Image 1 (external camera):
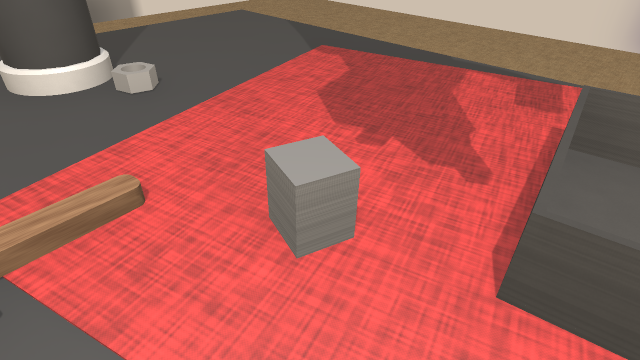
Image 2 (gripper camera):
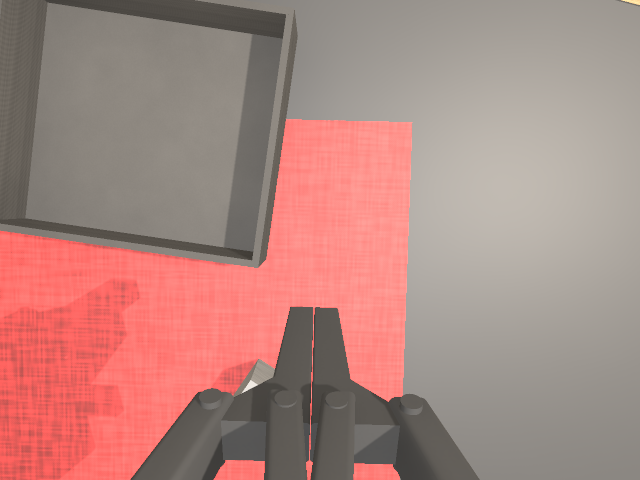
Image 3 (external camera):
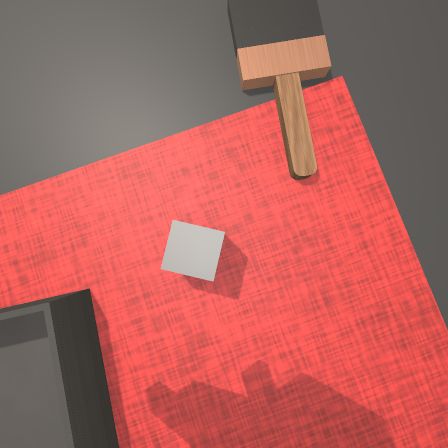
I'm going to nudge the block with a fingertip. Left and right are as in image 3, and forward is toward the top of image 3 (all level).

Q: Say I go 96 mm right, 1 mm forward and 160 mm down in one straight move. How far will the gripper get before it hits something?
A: About 171 mm
